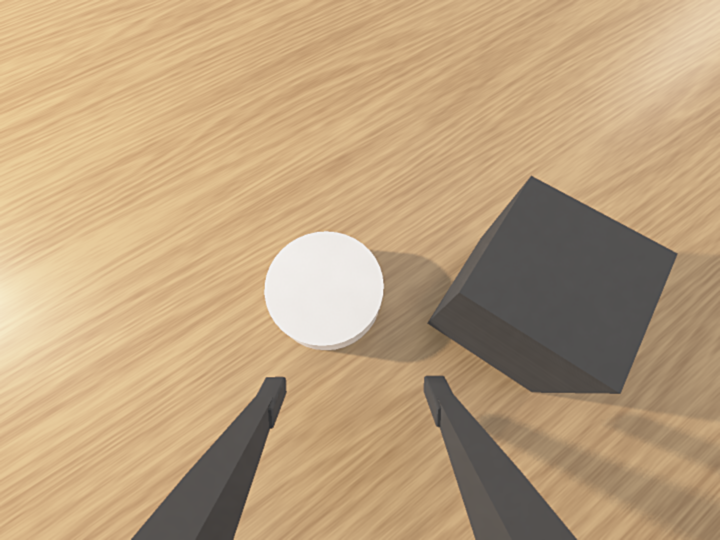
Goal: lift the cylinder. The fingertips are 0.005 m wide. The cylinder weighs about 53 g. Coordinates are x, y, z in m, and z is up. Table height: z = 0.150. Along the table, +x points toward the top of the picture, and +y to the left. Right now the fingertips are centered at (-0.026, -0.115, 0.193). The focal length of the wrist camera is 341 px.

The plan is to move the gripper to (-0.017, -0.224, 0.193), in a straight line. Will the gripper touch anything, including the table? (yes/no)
yes

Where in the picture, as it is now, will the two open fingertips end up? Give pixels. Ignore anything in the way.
(554, 361) and (686, 360)

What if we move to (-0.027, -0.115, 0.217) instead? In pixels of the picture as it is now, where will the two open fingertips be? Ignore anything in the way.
(272, 386) and (436, 385)

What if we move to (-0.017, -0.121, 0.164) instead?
(312, 366) and (424, 365)

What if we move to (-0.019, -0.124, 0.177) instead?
(314, 368) and (435, 368)
